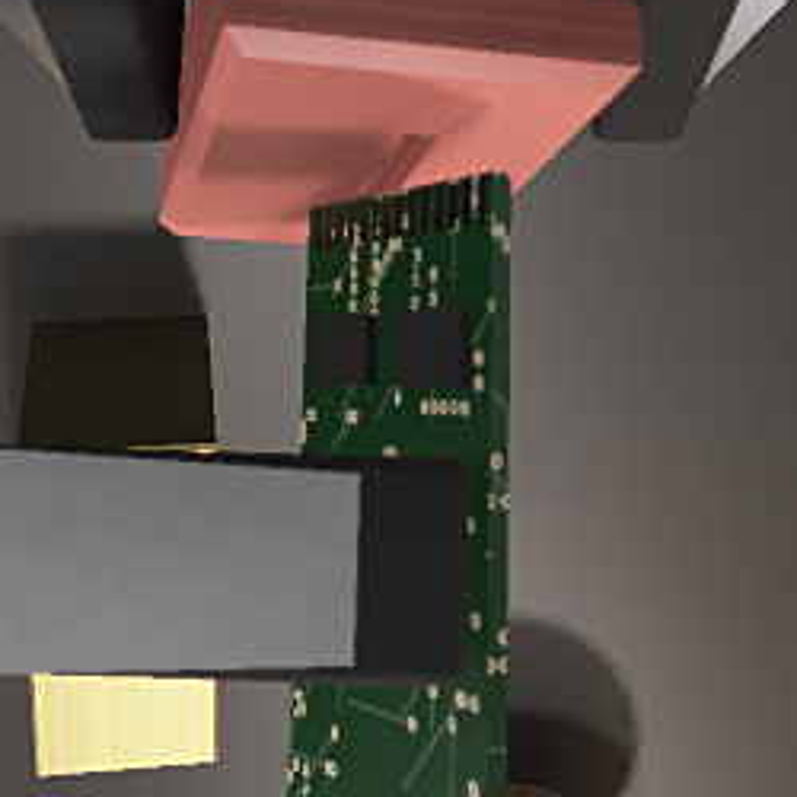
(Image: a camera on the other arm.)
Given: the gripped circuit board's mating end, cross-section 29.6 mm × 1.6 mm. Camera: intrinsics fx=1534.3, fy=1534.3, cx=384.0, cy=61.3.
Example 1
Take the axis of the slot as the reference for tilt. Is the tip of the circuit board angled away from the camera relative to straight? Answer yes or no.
no

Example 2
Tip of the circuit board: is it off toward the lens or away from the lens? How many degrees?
Toward the lens, 9.8°

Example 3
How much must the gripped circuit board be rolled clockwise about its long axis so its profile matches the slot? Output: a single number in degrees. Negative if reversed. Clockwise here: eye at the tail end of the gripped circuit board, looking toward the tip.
-17.6

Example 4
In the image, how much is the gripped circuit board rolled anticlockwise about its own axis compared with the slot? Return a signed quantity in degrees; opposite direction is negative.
-17.6

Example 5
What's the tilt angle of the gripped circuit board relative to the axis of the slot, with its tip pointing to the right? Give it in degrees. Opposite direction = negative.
0.8

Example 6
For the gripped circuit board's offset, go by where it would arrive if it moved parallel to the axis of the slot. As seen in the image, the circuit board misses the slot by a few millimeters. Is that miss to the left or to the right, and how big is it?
To the right, 2 mm

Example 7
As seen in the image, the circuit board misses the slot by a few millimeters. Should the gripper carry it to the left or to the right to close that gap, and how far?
To the left, 2 mm

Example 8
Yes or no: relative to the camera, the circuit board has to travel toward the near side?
No

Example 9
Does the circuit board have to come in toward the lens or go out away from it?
out

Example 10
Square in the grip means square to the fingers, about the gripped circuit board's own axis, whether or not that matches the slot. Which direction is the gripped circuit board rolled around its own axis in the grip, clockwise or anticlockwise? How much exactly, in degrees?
31.3 degrees clockwise
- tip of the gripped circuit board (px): (400, 191)
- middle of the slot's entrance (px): (380, 193)
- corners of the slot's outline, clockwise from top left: (406, 134), (441, 137), (359, 240), (331, 238)
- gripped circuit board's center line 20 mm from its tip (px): (394, 440)
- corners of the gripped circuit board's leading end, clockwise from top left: (309, 208), (493, 169), (511, 171), (325, 209)
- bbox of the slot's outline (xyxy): [331, 134, 441, 240]
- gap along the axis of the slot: 2 mm
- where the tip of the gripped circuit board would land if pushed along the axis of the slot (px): (401, 164)
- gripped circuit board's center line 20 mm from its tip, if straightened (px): (398, 437)
